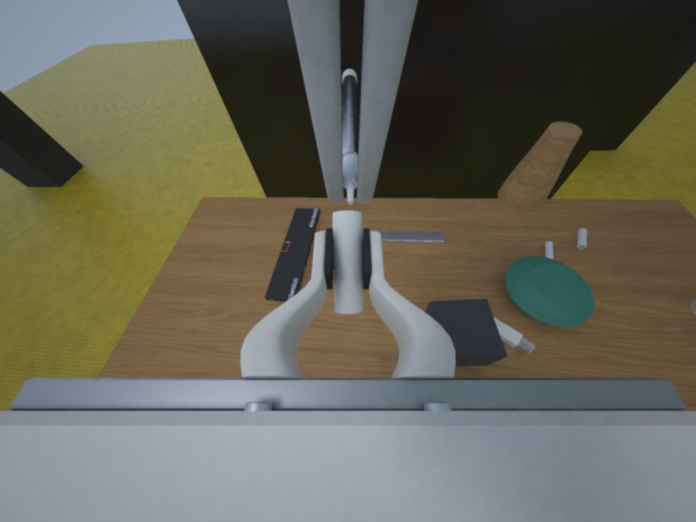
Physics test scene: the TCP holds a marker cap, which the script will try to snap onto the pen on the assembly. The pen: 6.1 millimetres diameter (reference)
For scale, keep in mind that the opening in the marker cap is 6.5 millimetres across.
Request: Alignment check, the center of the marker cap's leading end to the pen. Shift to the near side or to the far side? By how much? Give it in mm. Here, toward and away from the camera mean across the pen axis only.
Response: 1 mm to the far side
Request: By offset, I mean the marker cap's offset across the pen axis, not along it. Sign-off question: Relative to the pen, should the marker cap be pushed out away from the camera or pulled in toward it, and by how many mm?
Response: Out away from the camera, 1 mm
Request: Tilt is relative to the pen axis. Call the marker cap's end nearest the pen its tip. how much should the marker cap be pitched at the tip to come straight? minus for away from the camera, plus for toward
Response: -33°
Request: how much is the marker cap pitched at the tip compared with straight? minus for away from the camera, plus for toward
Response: +33°
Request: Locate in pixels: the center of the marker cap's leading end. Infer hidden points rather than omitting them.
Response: (347, 213)
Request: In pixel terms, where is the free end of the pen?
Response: (350, 202)
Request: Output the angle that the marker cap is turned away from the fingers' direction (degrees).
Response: 33
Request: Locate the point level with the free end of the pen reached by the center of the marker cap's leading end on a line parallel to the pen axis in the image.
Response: (347, 199)
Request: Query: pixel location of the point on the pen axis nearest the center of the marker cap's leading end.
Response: (350, 215)
